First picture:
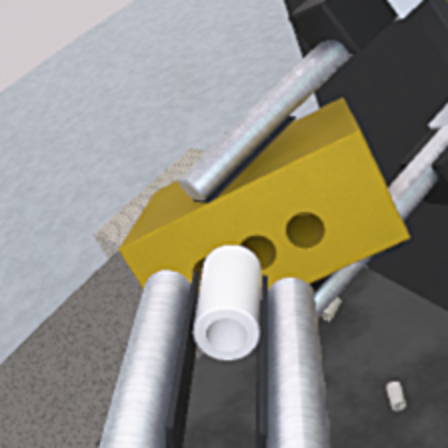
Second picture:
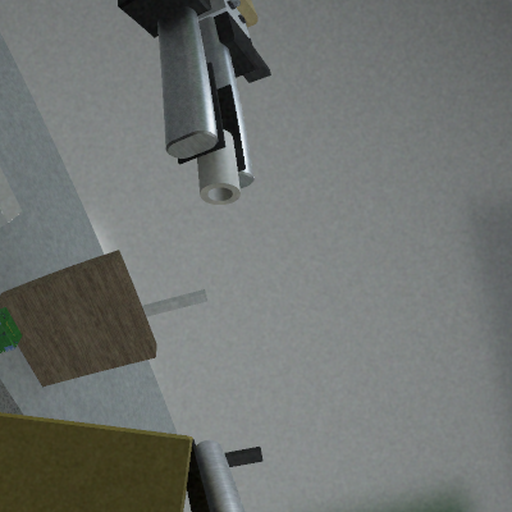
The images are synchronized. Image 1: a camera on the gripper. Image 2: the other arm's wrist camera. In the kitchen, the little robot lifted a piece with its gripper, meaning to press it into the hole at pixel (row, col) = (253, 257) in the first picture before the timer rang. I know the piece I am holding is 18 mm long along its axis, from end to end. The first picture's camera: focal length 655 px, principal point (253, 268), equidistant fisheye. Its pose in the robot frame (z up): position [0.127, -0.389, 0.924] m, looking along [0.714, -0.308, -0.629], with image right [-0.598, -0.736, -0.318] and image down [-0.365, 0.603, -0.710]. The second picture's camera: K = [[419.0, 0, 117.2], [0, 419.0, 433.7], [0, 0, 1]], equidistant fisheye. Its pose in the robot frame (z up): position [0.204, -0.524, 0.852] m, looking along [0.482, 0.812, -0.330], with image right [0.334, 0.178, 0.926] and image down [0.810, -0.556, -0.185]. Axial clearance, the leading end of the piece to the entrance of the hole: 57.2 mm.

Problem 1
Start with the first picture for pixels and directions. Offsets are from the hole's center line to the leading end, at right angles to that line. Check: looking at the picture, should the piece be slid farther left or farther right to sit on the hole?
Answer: Farther right
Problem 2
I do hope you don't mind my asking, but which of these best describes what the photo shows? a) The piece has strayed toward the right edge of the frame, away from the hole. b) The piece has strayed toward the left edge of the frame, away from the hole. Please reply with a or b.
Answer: b
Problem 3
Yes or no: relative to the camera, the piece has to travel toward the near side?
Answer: No
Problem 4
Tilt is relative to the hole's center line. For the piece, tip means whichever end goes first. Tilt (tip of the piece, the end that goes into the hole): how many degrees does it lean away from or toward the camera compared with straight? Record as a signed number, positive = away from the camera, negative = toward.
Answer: -6°
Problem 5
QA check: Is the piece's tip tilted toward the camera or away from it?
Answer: The tip is tilted 6° toward the camera.
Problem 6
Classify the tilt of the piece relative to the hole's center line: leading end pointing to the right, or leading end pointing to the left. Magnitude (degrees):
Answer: Left, 3°
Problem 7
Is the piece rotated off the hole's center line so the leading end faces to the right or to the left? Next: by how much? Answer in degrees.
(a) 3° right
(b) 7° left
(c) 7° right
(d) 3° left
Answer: d
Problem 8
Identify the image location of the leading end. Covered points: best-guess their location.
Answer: (232, 270)
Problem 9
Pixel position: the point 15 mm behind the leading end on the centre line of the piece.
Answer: (227, 322)
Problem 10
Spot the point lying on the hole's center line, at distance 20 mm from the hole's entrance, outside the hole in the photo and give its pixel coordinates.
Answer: (253, 286)
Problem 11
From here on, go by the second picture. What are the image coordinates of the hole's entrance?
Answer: (117, 427)
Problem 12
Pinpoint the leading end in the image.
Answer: (220, 194)
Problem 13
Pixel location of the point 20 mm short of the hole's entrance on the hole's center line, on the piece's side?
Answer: (128, 342)
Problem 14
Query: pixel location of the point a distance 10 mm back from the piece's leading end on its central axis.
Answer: (216, 162)
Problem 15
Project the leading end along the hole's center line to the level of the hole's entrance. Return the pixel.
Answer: (199, 437)
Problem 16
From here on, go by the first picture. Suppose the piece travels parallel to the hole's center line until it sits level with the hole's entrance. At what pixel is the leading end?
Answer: (250, 177)
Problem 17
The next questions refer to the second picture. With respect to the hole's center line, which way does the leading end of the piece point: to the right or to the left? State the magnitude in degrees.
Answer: Right, 6°
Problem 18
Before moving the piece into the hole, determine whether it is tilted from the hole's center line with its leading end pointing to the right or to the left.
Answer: Right
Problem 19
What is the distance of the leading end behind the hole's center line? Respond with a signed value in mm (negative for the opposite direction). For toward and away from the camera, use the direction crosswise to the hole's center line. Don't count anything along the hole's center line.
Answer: -9.9
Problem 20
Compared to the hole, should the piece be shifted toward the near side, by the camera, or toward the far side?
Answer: Toward the far side, 9.9 mm.
